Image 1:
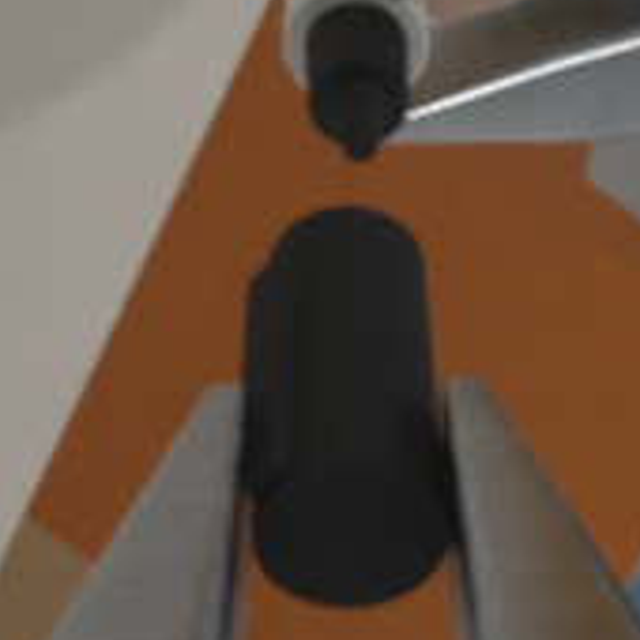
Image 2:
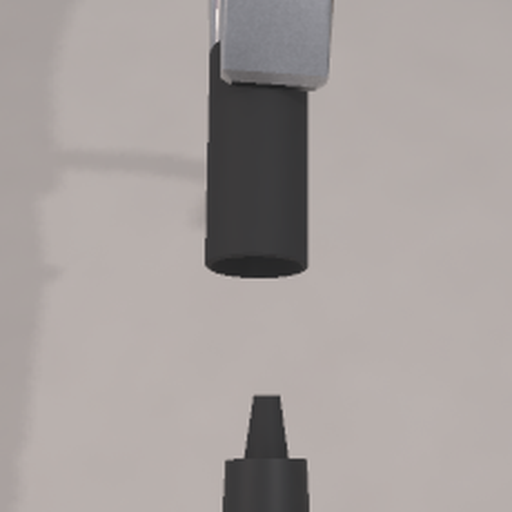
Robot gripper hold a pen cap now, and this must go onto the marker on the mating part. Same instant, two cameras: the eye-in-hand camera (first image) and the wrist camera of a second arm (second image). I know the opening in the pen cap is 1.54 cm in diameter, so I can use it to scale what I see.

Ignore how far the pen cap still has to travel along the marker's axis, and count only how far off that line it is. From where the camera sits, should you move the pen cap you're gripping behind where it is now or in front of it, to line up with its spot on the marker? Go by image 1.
In front

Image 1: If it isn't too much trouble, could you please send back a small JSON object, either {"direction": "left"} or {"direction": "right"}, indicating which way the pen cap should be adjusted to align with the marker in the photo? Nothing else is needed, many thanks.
{"direction": "right"}

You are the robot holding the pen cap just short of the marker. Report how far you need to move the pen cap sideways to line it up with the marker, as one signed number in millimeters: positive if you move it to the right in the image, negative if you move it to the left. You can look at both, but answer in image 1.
+1.9 mm
